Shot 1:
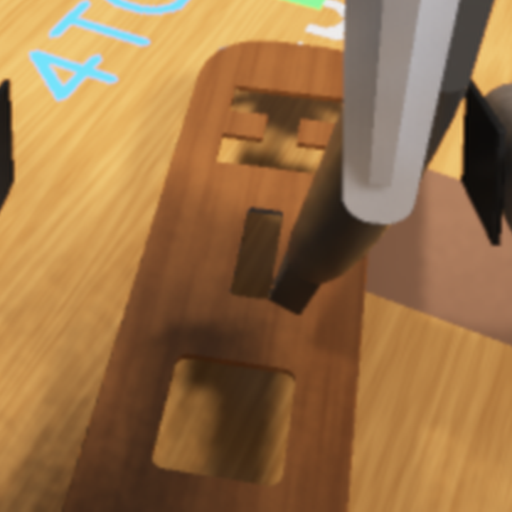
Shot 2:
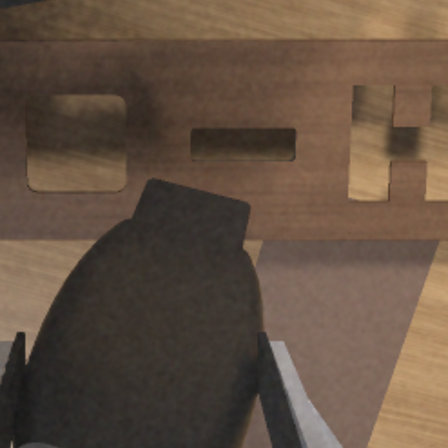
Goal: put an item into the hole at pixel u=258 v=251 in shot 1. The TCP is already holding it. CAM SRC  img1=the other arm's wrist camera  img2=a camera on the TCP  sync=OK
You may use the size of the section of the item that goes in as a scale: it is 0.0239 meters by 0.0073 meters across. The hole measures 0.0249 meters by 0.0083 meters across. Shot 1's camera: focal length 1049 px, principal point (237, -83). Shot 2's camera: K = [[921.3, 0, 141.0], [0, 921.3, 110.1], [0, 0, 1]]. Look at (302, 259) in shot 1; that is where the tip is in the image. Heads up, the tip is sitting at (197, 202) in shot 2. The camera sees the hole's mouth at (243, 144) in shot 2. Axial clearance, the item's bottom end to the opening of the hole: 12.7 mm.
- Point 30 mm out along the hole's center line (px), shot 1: (261, 148)
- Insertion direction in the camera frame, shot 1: [-0.01, 0.86, 0.52]
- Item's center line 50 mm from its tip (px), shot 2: (151, 349)
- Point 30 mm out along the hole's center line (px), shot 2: (259, 177)
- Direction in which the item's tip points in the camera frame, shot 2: [0.22, -0.43, 0.88]
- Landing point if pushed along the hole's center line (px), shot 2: (194, 187)
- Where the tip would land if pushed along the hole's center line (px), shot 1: (299, 301)
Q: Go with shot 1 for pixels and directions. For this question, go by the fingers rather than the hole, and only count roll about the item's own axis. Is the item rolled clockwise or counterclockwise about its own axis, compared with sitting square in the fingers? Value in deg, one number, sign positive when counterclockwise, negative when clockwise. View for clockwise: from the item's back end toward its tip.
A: -9.2
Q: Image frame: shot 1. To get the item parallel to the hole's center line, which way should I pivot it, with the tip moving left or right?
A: Right
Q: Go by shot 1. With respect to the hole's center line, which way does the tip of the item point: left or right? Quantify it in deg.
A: Left, 13.8 degrees
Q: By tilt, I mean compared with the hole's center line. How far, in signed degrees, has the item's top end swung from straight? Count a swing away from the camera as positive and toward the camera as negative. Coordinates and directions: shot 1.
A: -14.4°
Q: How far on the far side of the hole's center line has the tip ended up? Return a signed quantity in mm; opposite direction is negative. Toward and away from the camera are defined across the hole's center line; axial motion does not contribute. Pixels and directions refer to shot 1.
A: -12.5
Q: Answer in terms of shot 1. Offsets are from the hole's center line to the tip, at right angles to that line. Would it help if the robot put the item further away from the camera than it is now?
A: Yes
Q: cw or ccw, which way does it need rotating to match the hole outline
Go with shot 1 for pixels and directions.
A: ccw
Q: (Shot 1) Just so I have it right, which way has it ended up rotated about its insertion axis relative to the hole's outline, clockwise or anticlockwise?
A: Clockwise
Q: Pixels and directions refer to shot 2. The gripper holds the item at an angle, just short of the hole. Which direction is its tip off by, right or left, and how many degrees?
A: Right, 12.5 degrees
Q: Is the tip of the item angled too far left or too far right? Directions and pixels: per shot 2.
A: Too far right
